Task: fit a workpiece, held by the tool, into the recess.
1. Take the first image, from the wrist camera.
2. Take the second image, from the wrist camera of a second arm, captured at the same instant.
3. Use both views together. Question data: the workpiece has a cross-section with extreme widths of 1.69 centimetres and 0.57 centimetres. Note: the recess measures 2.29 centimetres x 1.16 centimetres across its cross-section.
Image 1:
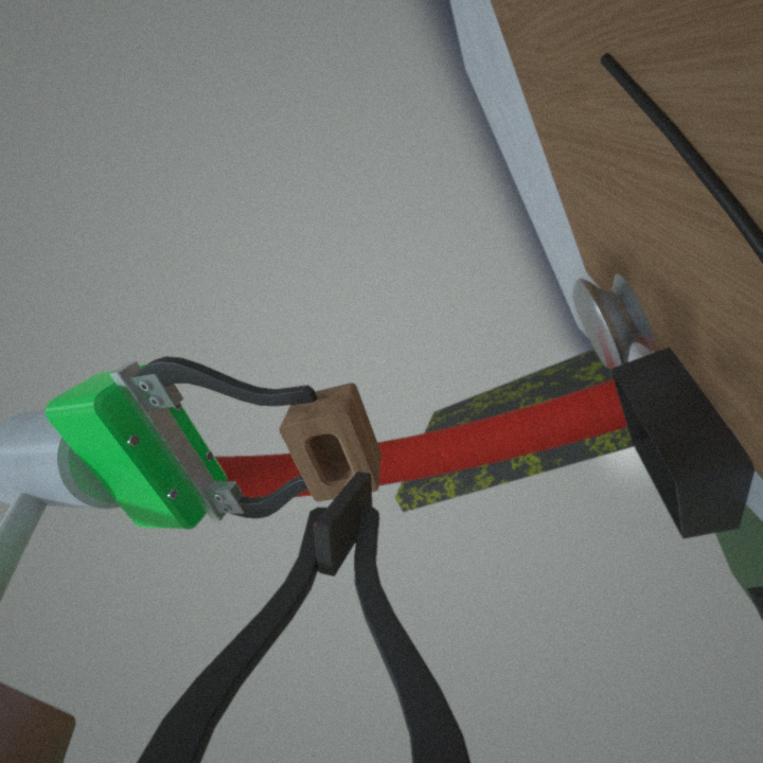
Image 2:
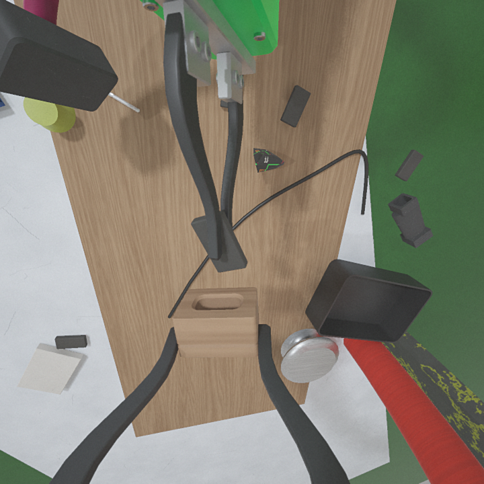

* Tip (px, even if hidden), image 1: (365, 492)
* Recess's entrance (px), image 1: (330, 460)
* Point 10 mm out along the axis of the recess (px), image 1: (325, 479)
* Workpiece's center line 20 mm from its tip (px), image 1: (341, 525)
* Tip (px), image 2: (233, 267)
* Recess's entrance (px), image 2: (217, 301)
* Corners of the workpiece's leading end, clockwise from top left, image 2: (221, 267), (247, 262), (245, 268), (219, 272)
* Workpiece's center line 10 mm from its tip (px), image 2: (225, 253)
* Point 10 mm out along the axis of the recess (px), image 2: (215, 283)
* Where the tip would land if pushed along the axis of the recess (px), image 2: (235, 288)
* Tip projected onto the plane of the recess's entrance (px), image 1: (368, 469)

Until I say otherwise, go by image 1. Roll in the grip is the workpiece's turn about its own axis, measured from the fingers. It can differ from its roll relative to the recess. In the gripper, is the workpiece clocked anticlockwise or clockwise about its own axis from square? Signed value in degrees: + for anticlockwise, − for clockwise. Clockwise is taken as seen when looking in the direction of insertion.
-1

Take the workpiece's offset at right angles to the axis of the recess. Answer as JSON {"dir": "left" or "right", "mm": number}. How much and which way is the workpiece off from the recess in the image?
{"dir": "right", "mm": 14.8}

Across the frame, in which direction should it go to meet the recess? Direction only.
left

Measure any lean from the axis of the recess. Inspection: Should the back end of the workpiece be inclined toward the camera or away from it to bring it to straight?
The back end should be inclined 10° away from the camera.

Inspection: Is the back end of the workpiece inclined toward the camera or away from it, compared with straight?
The back end is inclined 10° toward the camera.

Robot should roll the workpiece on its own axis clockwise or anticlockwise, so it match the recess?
anticlockwise

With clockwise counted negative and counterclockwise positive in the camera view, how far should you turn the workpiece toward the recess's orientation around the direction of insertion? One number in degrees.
+11°

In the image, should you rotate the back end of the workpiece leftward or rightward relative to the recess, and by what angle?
Rightward, 18°

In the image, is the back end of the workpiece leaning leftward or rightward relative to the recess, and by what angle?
Leftward, 18°
